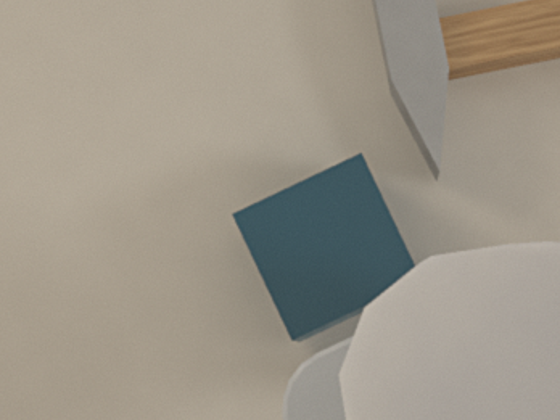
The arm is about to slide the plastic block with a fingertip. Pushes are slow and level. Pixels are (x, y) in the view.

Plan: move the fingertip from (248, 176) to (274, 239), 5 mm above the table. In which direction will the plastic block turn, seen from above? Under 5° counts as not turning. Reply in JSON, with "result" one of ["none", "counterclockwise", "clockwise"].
{"result": "counterclockwise"}
